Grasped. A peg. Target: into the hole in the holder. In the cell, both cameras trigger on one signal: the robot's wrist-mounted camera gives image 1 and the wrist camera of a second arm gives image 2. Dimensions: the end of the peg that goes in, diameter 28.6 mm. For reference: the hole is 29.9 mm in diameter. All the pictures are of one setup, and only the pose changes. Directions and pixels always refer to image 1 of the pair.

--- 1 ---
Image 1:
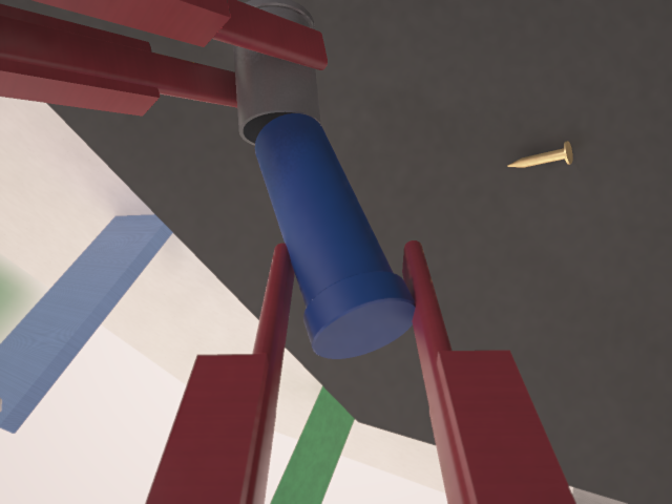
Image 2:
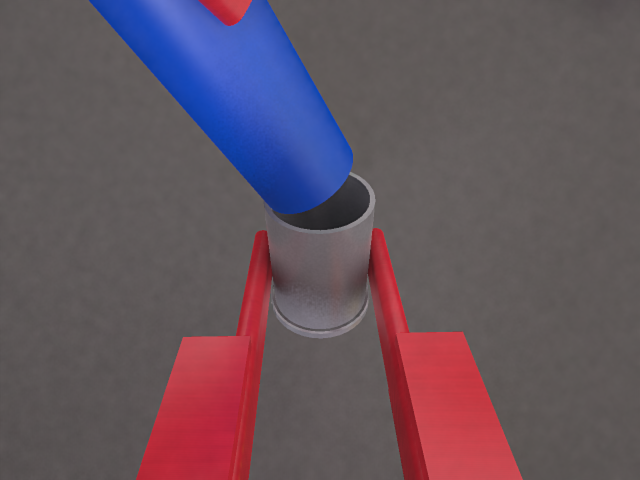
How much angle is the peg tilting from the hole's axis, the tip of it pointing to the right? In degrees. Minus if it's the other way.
-11
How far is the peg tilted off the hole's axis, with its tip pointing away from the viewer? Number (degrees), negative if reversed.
26
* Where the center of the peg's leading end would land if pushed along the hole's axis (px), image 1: [289, 128]

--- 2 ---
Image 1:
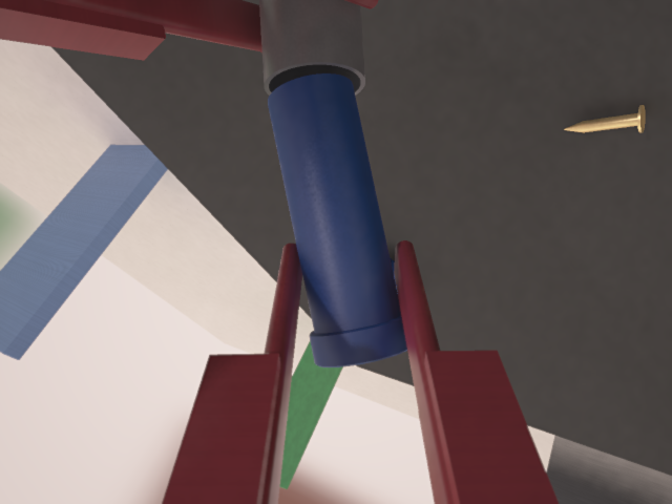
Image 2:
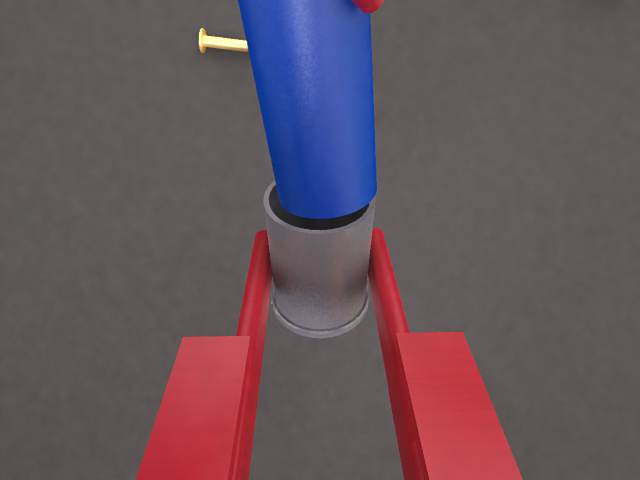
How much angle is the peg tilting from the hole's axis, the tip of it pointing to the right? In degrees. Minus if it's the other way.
-8
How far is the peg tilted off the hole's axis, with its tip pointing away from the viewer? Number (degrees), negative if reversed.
1
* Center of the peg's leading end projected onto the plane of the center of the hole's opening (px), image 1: [310, 89]

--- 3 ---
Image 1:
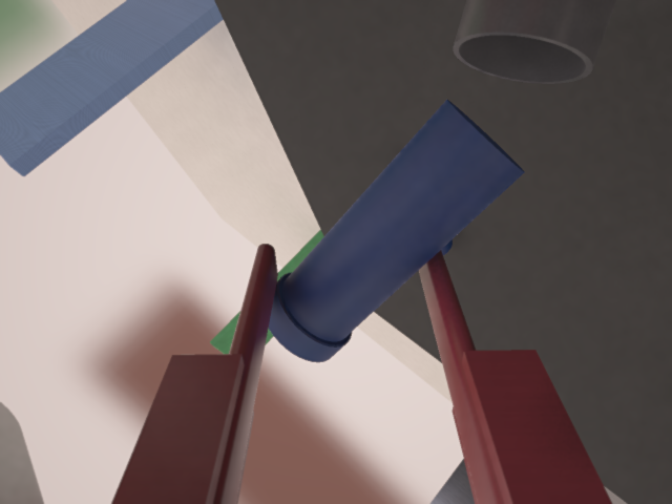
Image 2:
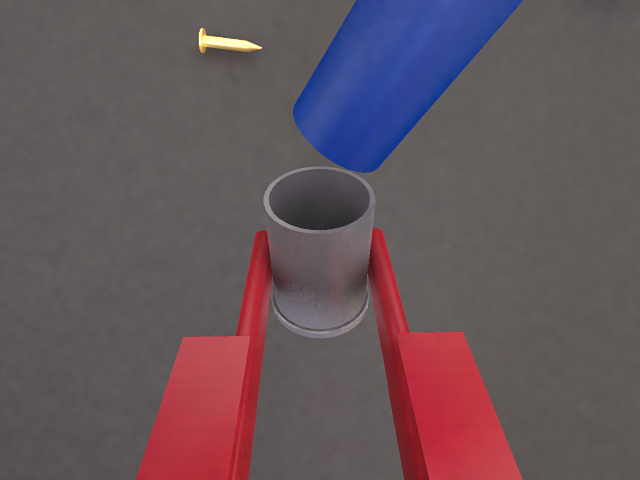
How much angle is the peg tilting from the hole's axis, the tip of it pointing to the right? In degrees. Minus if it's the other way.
29
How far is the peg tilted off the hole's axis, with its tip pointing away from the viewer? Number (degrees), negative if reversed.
-12
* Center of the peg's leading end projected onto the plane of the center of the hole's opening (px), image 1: [506, 68]
